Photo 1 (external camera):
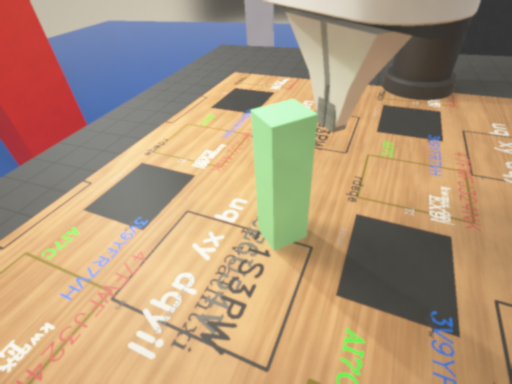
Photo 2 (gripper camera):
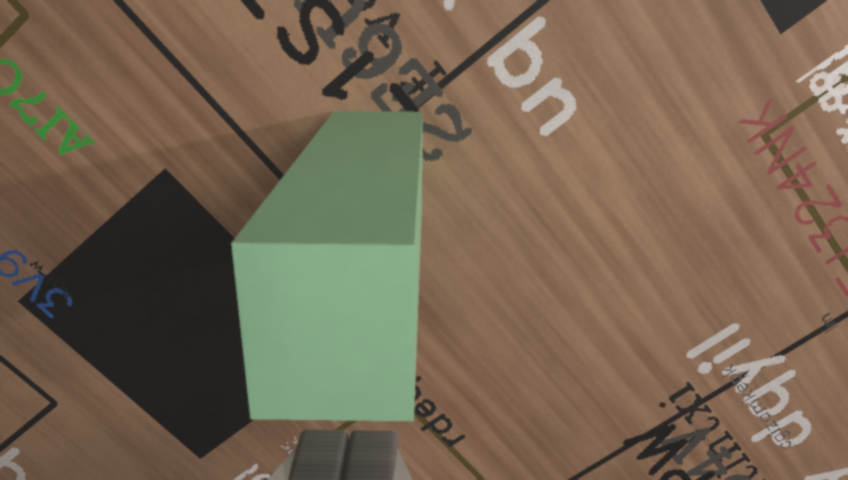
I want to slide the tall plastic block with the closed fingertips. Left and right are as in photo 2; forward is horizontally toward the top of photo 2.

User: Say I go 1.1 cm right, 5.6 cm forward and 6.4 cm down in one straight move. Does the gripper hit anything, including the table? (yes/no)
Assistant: yes
